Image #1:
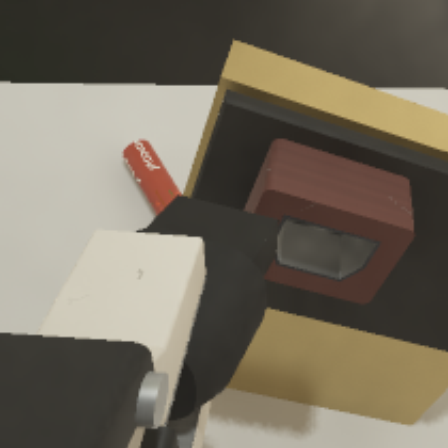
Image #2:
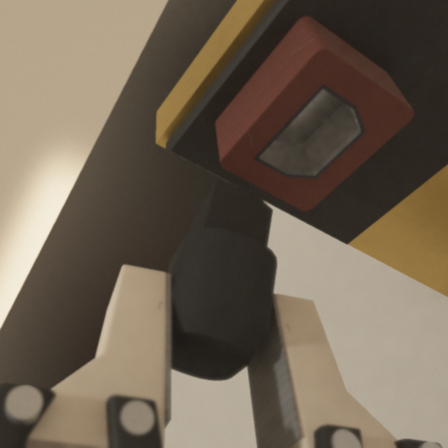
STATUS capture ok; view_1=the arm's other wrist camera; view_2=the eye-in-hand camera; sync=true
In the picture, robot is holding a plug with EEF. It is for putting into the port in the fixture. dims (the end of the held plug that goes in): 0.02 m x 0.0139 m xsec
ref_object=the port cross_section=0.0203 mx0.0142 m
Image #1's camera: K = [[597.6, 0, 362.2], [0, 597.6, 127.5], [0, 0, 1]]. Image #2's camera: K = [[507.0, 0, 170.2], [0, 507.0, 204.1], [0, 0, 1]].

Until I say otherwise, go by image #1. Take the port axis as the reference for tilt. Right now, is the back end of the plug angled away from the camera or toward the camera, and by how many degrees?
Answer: Toward the camera, 9.7 degrees
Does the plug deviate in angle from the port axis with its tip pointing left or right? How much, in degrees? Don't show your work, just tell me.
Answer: Right, 15.1 deg
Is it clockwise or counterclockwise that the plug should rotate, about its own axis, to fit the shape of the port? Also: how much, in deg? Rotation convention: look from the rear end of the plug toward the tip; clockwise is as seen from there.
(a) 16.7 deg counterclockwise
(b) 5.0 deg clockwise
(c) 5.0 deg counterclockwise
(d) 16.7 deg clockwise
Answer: d
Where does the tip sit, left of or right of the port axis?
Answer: Left
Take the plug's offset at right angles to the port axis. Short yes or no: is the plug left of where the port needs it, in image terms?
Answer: Yes
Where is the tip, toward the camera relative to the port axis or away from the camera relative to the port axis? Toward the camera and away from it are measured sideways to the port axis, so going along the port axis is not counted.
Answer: Toward
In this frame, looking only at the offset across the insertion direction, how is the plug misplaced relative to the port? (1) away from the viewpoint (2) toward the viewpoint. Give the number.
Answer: 2
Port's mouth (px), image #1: [320, 251]
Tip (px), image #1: [227, 236]
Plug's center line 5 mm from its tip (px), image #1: [215, 251]
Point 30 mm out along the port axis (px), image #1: [311, 382]
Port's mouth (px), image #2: [313, 140]
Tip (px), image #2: [231, 215]
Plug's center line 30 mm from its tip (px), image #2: [204, 340]
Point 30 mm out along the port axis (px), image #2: [351, 238]
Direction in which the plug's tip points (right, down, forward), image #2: [0.24, -0.77, 0.59]
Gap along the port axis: 9.1 mm
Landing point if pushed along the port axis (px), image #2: [227, 188]
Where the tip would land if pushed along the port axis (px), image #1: [235, 202]
